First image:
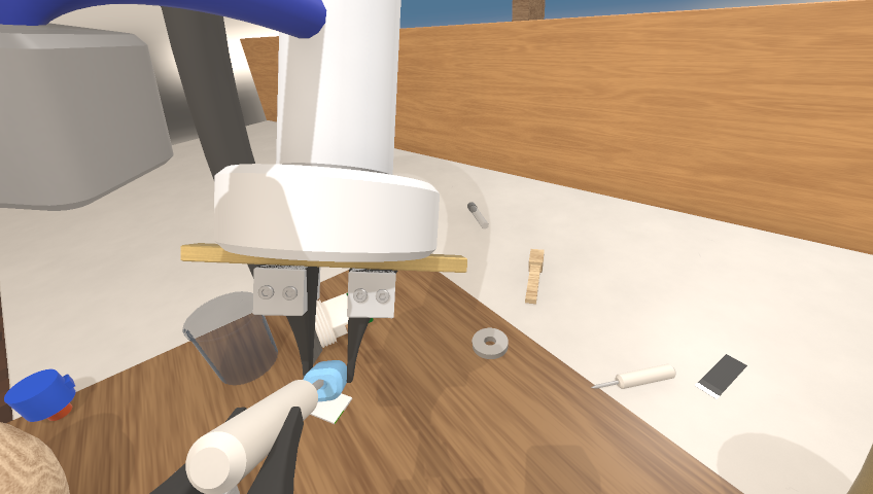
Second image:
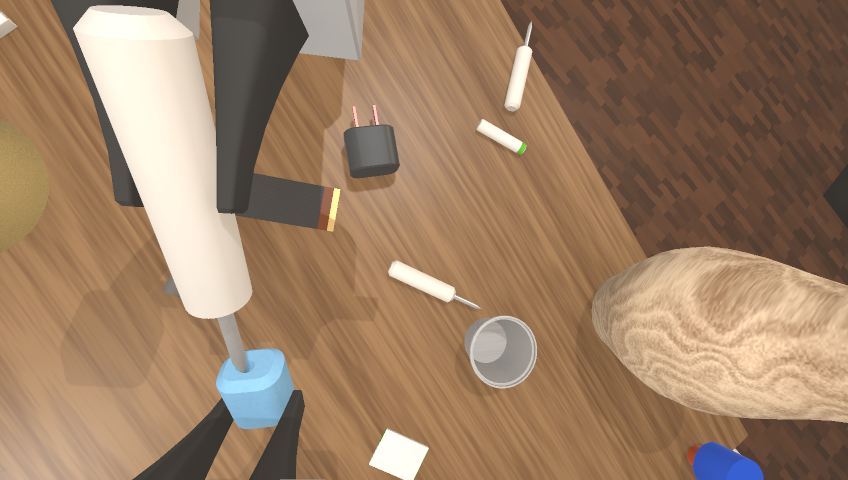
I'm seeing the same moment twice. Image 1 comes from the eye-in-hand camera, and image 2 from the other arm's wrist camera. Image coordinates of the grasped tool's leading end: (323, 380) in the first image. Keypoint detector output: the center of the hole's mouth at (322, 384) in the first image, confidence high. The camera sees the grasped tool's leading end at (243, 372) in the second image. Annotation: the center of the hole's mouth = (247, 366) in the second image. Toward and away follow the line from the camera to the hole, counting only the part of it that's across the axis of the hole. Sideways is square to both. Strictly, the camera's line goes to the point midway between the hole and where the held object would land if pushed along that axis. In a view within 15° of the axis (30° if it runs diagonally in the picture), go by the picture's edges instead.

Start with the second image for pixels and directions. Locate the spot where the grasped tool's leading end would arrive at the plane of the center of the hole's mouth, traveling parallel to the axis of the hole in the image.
(243, 372)
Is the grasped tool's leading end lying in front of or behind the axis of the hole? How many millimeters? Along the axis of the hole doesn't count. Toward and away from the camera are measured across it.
1 mm in front
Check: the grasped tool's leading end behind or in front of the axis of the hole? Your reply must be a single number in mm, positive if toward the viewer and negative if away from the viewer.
1
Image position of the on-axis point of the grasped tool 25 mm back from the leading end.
(218, 292)
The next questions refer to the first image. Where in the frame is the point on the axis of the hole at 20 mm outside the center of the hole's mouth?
(309, 401)
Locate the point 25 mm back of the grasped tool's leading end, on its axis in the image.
(298, 399)
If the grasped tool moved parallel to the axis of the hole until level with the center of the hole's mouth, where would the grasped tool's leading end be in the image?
(323, 380)
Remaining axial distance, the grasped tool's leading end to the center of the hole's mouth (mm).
0 mm
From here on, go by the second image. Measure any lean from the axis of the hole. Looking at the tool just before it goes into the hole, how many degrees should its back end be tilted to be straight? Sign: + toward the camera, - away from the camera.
-4°
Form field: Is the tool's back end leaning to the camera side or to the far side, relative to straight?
The back end leans 4° to the camera side.
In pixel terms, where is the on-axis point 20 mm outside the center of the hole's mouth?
(220, 303)
